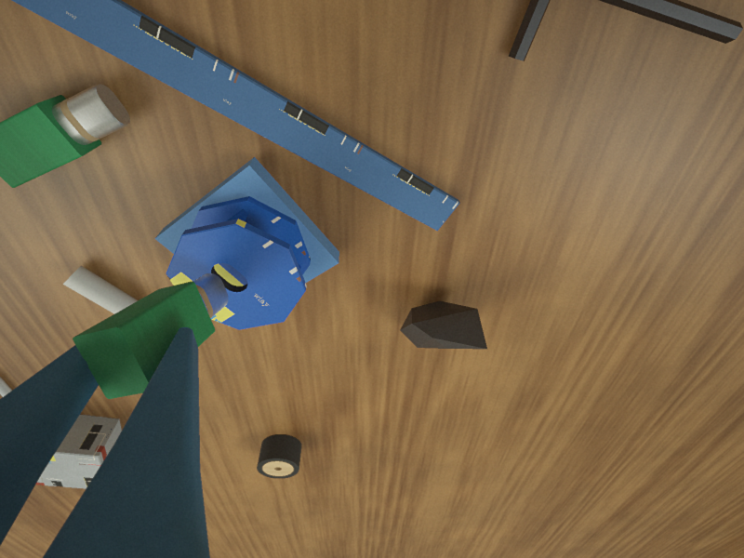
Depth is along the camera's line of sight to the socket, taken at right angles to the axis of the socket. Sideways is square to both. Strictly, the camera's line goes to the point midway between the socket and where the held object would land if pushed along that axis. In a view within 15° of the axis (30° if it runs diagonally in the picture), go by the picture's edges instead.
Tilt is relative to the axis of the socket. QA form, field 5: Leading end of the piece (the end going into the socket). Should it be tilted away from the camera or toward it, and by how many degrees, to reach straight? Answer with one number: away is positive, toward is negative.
-11.2°
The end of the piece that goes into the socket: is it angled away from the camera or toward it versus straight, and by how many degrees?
Away from the camera, 11.2°
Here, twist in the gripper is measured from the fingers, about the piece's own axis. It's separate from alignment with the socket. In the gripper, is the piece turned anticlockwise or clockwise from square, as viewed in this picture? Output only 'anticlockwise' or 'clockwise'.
anticlockwise
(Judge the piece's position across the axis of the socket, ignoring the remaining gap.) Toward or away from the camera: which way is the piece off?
Away from the camera
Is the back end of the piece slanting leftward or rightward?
It slants leftward.
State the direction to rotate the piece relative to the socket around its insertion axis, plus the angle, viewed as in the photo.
counterclockwise, 18.3°
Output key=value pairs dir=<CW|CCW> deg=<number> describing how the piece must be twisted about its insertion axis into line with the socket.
dir=CCW deg=18.3
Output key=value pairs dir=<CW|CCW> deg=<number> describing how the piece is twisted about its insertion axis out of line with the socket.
dir=CW deg=18.3
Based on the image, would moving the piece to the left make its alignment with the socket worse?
Yes
